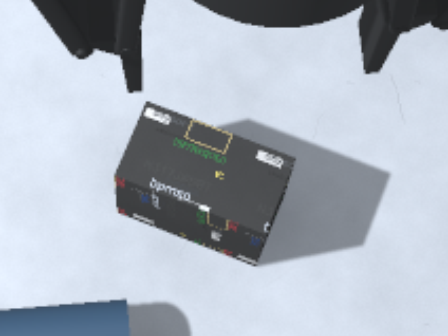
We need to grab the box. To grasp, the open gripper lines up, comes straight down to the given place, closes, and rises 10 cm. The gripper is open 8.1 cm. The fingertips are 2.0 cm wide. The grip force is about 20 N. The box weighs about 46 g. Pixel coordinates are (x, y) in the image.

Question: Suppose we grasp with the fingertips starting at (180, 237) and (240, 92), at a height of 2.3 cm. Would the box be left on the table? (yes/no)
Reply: no
